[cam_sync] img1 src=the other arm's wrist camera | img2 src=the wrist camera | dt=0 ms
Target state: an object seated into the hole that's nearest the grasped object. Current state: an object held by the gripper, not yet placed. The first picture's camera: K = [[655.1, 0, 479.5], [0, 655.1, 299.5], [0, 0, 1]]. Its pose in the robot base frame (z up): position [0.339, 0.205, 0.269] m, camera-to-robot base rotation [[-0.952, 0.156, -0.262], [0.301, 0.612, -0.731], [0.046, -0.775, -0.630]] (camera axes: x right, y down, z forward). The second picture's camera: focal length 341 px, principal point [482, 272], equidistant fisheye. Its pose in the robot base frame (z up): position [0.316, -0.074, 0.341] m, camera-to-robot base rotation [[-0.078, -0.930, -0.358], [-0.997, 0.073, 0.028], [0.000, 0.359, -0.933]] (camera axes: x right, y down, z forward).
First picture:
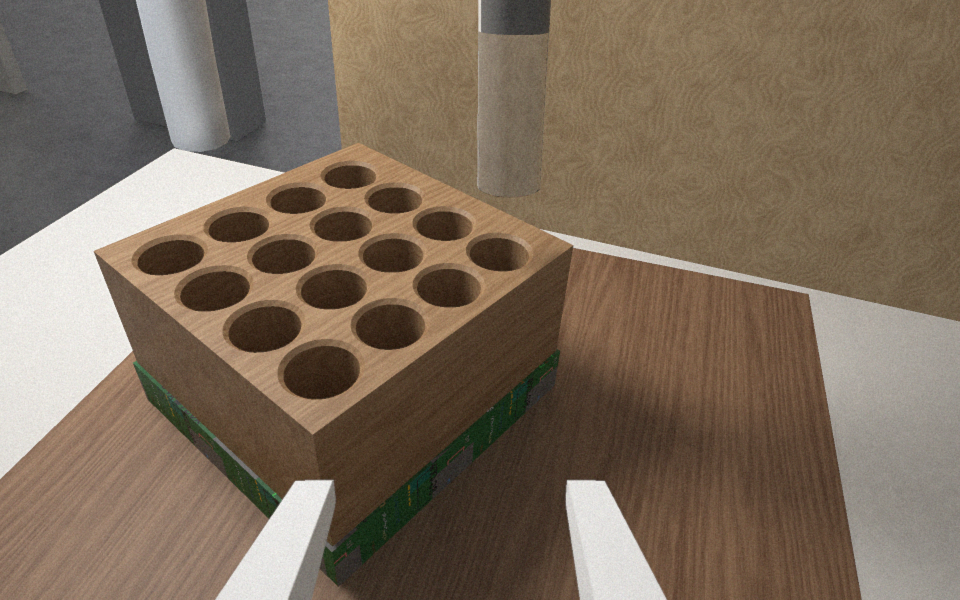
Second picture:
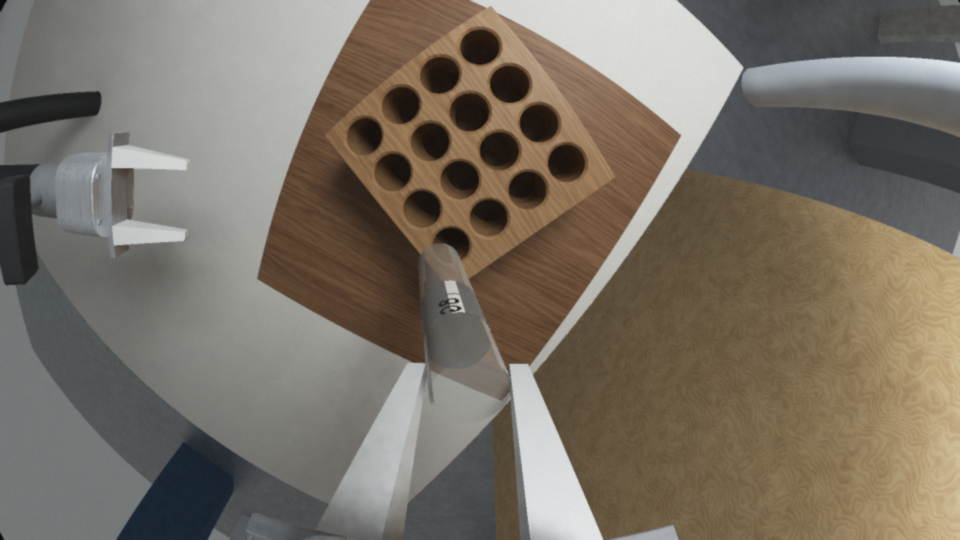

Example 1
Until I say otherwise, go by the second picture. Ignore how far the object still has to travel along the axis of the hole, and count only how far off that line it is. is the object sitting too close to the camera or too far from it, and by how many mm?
too far from the camera, 2.1 mm

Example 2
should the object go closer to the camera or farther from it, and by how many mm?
closer to the camera, 2.1 mm

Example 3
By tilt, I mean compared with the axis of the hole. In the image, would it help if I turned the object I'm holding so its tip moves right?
Yes

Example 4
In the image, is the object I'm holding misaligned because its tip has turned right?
No

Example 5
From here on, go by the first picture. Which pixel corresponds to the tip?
[508, 188]

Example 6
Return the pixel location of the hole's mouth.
[499, 251]

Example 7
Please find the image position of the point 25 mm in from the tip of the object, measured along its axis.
[510, 132]

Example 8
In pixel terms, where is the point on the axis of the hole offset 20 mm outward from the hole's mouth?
[502, 216]

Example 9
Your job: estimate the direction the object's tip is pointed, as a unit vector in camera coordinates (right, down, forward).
[-0.01, 0.88, 0.47]

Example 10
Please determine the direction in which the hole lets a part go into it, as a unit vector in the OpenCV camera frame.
[-0.05, 0.78, 0.63]

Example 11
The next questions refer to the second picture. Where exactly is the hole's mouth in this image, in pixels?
[450, 246]

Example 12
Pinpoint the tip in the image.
[439, 263]

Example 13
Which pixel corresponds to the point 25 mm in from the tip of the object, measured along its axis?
[442, 276]

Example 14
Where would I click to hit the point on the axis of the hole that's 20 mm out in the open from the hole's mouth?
[448, 254]

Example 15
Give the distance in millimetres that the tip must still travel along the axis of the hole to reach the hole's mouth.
37.8 mm

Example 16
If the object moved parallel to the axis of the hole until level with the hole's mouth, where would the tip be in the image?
[445, 247]

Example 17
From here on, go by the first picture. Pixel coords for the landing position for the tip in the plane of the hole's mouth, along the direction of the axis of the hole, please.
[503, 256]

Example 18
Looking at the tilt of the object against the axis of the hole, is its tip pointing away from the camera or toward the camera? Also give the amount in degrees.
11° toward

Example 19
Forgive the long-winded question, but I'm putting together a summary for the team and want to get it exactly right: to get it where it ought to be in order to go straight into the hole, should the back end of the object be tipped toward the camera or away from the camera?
Toward
